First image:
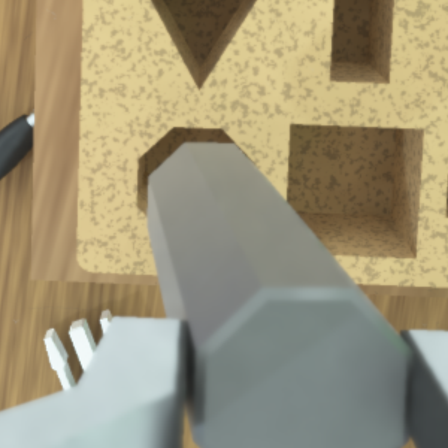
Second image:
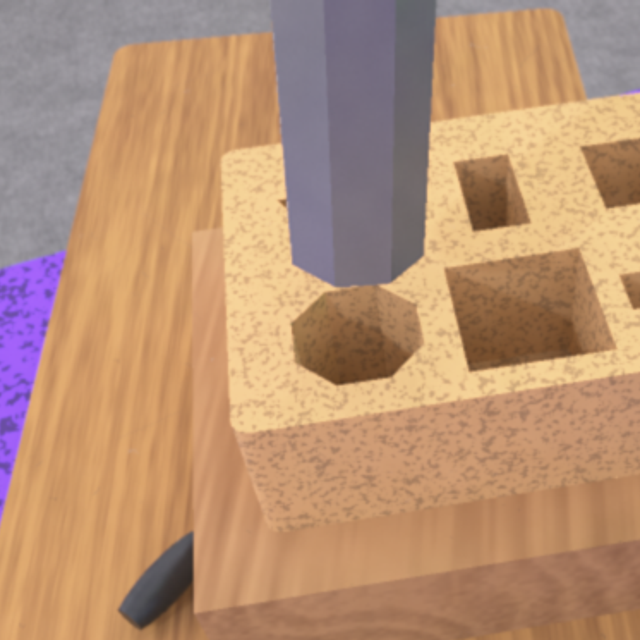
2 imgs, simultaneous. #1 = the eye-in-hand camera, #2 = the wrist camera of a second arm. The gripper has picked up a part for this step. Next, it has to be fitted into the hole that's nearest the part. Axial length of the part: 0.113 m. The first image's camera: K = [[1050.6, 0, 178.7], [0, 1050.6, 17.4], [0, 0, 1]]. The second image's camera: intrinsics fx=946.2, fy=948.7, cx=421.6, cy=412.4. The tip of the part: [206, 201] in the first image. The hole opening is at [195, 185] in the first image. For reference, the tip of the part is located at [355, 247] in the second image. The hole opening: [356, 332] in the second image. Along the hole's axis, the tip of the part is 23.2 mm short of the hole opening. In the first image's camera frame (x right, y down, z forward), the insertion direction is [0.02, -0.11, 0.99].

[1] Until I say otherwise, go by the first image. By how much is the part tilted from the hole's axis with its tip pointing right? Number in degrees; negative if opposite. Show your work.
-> Tip at [206, 201]
50 mm back along its center line: [236, 260]
If it were straight, that would be at [207, 277]
The difference has a component of 29.0 px right
At about 5.45 px/mm, that's 29.0 / 5.45 = 5.3 mm
Its rear end leans asin(5.3 / 50) = 6° that way, so its tip points left
Answer: -6

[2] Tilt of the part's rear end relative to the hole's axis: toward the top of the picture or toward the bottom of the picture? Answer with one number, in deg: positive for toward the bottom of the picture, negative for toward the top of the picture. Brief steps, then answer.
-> Tip at [206, 201]
50 mm back along its center line: [236, 260]
If it were straight, that would be at [207, 277]
The difference has a component of 16.6 px toward the top of the picture
At about 5.27 px/mm, that's 16.6 / 5.27 = 3.1 mm
Its rear end leans asin(3.1 / 50) = 4° that way, so its tip points toward the bottom of the picture
Answer: -4

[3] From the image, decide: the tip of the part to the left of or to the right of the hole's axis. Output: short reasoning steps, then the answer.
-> Tip at [206, 201], hole at [195, 185]
Gap along the axis ≈ 23.2 mm
Pushed straight in, it lands at [206, 175]
Its miss has a component of 11.0 px right
Scale that way ≈ 3.95 px/mm
Offset = 11.0 / 3.95 = 2.8 mm
Answer: Right

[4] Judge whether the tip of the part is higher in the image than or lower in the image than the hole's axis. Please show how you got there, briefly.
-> Tip at [206, 201], hole at [195, 185]
Gap along the axis ≈ 23.2 mm
Pushed straight in, it lands at [206, 175]
Its miss has a component of 9.9 px toward the top of the picture
Scale that way ≈ 3.86 px/mm
Offset = 9.9 / 3.86 = 2.6 mm
Answer: Higher
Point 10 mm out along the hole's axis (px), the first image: [195, 196]
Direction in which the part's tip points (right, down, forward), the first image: [-0.08, -0.04, 1.00]
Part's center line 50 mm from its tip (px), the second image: [351, 16]
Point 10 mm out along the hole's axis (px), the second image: [351, 302]
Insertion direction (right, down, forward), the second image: [0.06, 0.61, 0.79]
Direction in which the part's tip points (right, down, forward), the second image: [-0.04, 0.67, 0.74]
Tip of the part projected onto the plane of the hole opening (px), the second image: [367, 322]

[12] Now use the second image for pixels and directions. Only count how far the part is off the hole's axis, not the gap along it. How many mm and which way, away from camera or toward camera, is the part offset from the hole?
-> 2.7 mm away from the camera.

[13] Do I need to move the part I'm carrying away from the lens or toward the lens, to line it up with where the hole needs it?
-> I need to move it toward the lens.
